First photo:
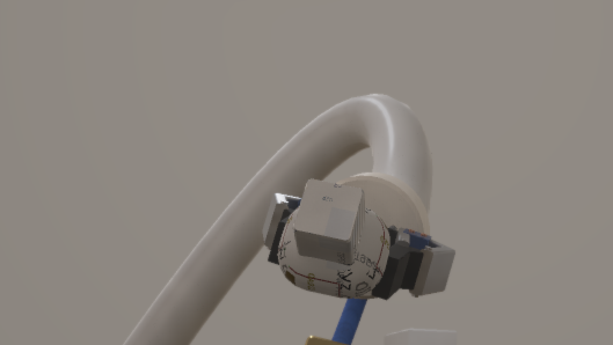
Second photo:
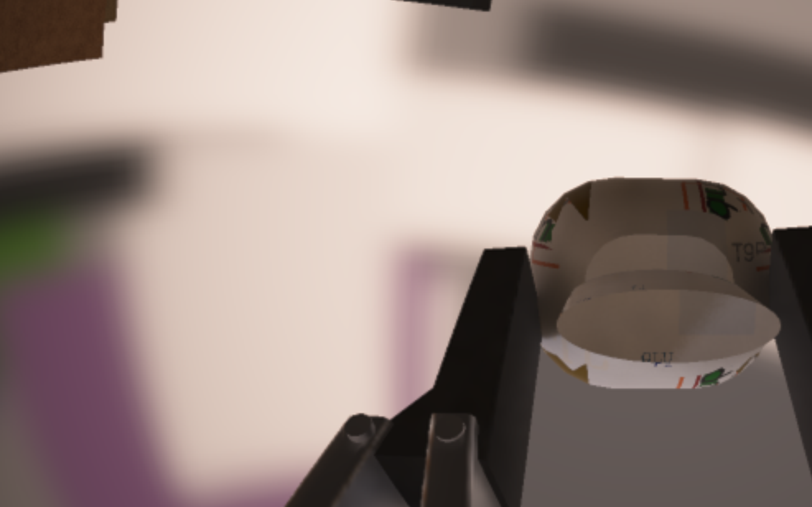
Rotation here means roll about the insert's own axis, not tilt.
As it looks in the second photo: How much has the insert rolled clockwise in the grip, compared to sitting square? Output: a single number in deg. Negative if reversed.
5
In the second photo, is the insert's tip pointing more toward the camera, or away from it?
away
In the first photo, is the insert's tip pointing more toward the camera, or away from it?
toward
